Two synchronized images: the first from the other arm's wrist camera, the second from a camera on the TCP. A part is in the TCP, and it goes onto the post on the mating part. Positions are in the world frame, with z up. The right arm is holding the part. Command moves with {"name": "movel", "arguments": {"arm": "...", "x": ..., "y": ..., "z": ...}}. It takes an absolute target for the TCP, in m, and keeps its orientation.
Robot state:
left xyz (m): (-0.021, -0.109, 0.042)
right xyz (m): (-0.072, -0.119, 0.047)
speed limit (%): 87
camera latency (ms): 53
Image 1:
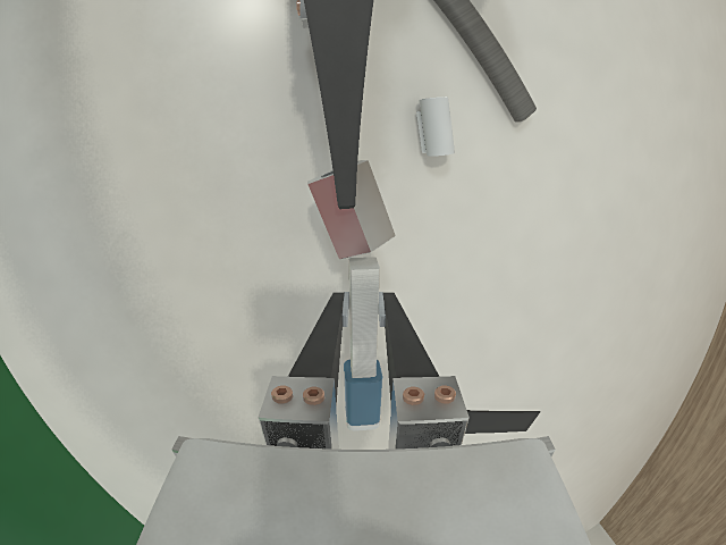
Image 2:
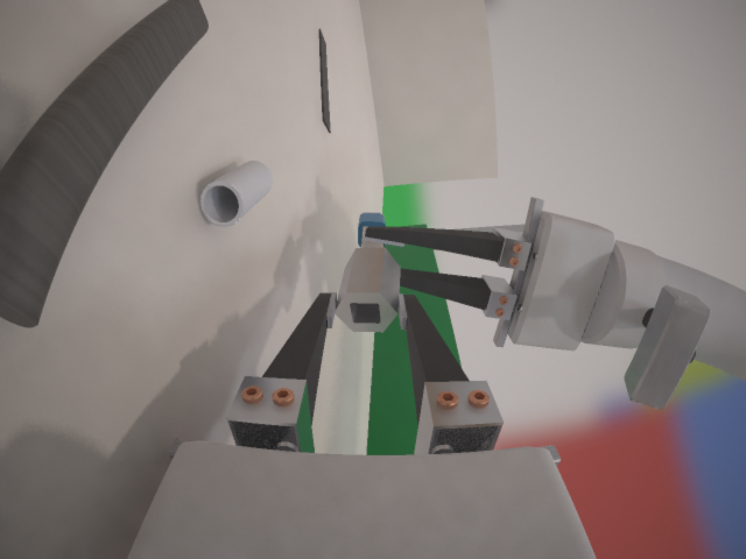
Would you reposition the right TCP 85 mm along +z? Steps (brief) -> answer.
Now at (-0.072, -0.119, 0.047)
Move by (0.000, 0.000, 0.085)
x: -0.072 + 0.000 = -0.072
y: -0.119 + 0.000 = -0.119
z: 0.047 + 0.085 = 0.132
Final answer: {"name": "movel", "arguments": {"arm": "right", "x": -0.072, "y": -0.119, "z": 0.132}}
